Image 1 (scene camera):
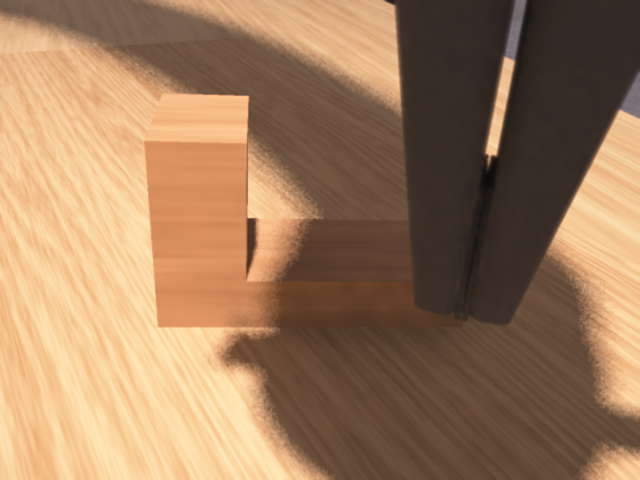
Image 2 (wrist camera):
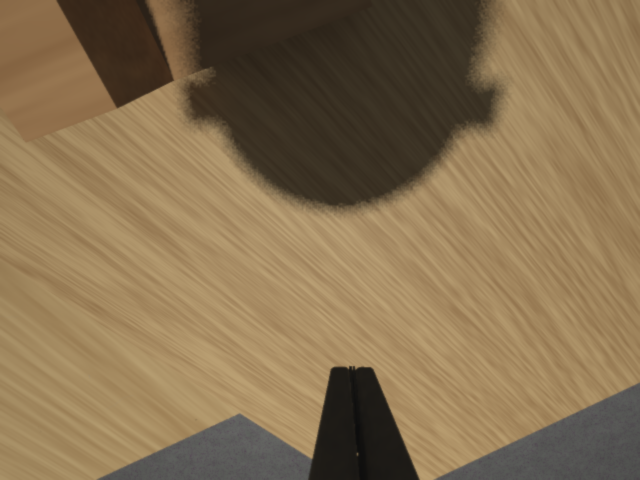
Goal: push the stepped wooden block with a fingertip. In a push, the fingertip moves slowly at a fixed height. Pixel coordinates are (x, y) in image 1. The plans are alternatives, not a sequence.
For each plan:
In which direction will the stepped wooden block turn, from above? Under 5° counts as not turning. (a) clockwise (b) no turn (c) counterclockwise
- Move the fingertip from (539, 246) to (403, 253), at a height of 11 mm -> b
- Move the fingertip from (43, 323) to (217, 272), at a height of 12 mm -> b
